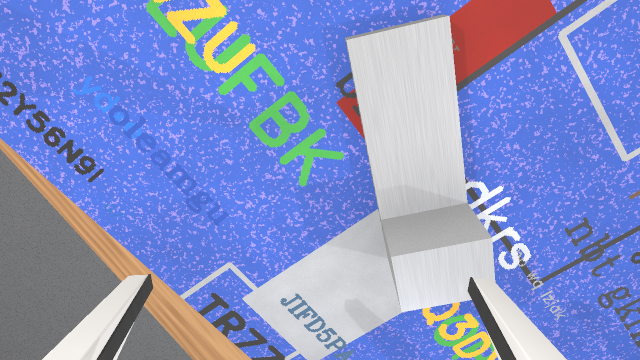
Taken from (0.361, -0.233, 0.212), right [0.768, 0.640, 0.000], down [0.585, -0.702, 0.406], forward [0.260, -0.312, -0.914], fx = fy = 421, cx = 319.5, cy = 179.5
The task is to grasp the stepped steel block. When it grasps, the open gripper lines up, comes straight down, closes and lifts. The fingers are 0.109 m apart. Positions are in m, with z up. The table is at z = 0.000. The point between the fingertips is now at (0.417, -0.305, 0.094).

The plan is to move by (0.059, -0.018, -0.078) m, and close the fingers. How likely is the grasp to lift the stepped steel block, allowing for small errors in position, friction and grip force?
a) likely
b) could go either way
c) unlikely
c

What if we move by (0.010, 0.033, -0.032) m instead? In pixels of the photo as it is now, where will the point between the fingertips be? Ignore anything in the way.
(384, 192)

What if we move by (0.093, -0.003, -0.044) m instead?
(452, 328)
